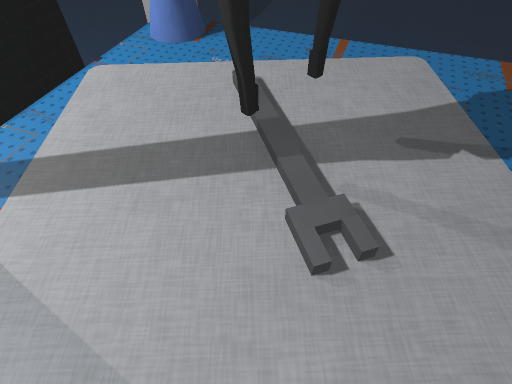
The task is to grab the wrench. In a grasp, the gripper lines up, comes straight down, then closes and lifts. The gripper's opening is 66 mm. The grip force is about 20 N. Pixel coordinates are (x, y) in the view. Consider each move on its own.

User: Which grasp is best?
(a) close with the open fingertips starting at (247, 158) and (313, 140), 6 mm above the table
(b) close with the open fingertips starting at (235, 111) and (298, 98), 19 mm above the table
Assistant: (a)

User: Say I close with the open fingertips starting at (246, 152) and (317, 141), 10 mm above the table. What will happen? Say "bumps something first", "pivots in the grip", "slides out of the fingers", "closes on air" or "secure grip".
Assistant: secure grip

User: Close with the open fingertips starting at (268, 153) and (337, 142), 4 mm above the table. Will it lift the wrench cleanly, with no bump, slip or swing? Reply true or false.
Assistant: true
